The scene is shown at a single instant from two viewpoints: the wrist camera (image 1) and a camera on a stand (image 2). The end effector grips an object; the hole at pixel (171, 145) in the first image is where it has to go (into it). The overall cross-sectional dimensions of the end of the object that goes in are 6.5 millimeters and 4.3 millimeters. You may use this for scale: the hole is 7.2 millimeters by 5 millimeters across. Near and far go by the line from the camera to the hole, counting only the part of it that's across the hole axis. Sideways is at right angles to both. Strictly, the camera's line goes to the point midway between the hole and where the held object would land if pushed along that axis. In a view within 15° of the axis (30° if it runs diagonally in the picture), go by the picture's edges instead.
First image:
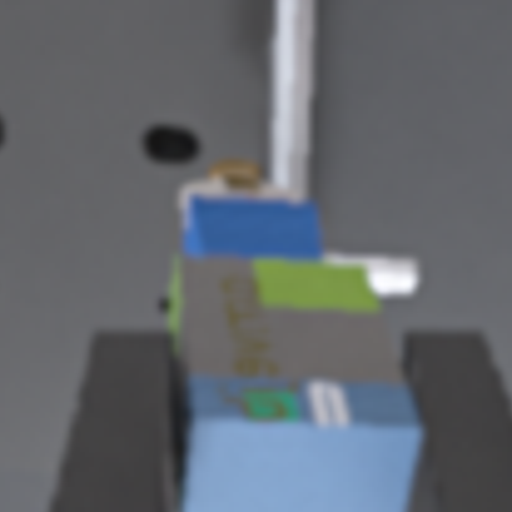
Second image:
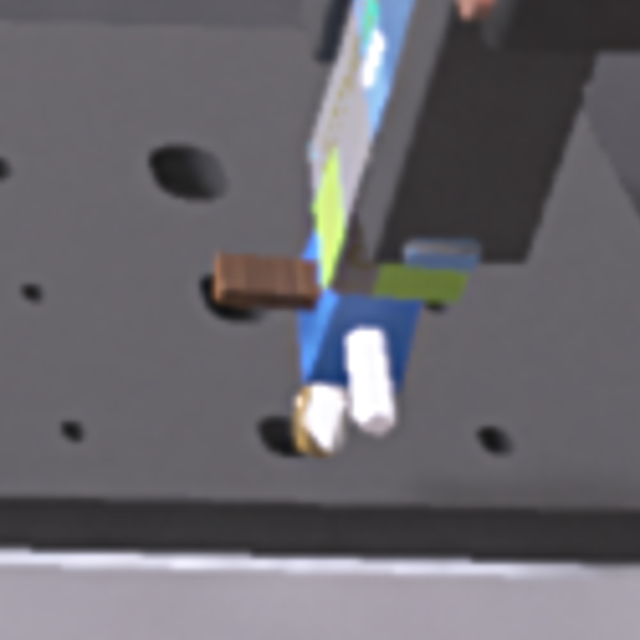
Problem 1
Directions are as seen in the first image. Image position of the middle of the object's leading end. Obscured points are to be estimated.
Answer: (235, 176)
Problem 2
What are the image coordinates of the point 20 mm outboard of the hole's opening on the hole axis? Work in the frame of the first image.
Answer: (128, 216)
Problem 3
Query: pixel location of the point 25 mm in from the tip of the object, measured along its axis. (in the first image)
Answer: (257, 281)
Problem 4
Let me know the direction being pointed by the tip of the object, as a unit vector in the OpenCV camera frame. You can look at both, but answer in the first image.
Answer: [-0.08, -0.54, 0.84]
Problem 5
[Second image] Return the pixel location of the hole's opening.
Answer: (285, 435)
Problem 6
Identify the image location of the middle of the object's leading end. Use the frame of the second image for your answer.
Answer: (315, 432)
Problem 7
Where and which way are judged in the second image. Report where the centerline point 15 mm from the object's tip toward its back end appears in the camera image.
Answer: (346, 337)
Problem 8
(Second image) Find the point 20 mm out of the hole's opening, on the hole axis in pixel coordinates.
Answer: (316, 274)
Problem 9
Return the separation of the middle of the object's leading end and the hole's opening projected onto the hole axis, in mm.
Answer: 7.1
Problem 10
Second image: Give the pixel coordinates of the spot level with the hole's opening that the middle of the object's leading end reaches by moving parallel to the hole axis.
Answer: (304, 489)
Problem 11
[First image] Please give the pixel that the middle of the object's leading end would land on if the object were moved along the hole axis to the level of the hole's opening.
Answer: (246, 152)
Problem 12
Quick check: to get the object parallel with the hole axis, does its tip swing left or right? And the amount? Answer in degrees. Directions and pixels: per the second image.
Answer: 4.1° right
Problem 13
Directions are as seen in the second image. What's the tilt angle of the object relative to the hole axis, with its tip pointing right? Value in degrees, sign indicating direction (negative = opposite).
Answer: -4.1
